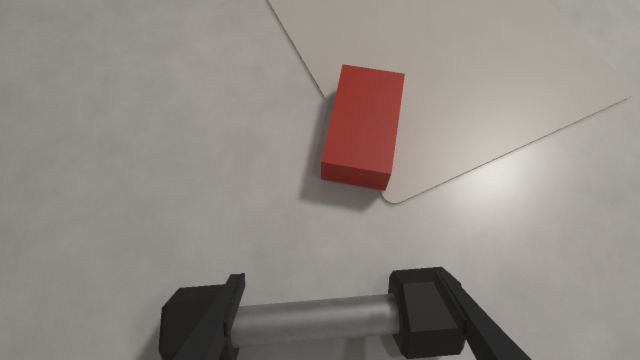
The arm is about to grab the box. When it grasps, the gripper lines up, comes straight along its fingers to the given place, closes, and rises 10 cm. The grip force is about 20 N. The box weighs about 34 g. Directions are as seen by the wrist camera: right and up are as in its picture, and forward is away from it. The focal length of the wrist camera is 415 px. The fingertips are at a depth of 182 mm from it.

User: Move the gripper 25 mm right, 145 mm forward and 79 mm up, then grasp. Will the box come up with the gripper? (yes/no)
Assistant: yes
